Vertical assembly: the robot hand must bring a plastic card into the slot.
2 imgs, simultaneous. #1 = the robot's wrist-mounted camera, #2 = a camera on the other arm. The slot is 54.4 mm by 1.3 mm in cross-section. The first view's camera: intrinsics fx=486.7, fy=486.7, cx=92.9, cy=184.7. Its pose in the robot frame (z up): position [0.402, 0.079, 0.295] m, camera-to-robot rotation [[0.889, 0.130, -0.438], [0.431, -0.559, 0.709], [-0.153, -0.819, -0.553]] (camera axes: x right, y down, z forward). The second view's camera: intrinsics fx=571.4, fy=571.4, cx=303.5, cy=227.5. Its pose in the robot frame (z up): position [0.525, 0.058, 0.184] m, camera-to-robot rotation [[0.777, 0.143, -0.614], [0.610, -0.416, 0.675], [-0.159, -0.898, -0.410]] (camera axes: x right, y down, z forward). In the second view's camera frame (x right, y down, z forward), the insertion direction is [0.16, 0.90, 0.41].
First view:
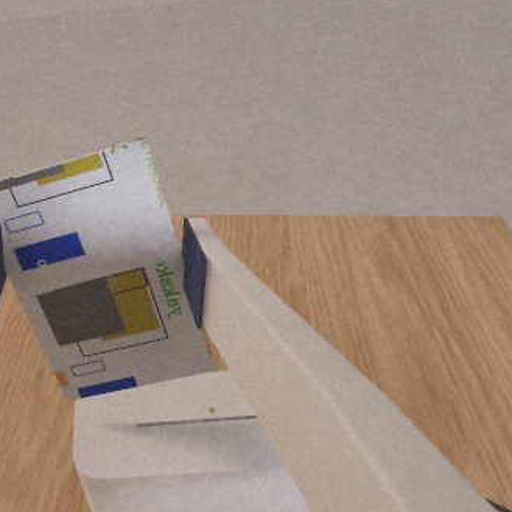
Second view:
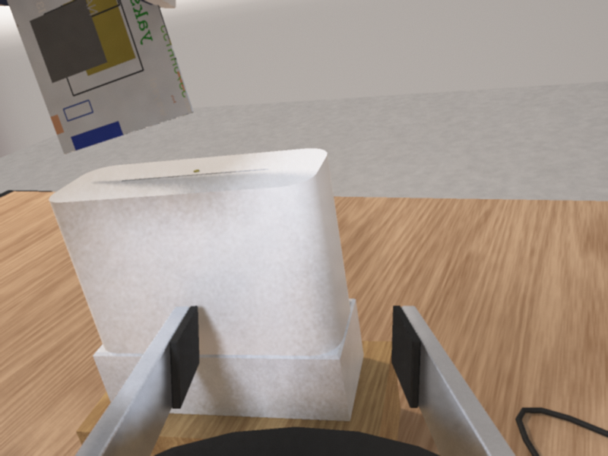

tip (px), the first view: [140, 385]
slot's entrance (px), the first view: [213, 419]
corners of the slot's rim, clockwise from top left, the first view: [139, 423], [290, 412], [291, 416], [139, 427]
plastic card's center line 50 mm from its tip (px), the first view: [94, 268]
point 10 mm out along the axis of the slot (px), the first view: [213, 403]
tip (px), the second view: [126, 134]
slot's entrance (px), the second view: [192, 175]
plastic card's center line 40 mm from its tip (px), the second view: [85, 17]
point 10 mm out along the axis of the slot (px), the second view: [185, 146]
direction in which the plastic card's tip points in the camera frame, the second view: [0.28, 0.94, 0.18]
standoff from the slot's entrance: 0.015 m
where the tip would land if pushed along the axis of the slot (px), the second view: [138, 174]
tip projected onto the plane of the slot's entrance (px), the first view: [144, 409]
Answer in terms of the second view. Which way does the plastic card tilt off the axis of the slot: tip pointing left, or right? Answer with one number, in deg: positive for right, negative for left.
+3
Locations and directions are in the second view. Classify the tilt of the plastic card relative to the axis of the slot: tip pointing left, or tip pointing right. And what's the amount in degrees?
right, 3°
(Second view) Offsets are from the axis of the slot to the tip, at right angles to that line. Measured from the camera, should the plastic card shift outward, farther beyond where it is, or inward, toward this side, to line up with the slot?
Inward
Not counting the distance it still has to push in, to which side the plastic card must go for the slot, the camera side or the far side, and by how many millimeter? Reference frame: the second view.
To the camera side, 17 mm.
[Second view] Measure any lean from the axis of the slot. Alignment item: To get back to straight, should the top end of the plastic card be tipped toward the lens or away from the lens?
The top end should be tipped 15° toward the lens.
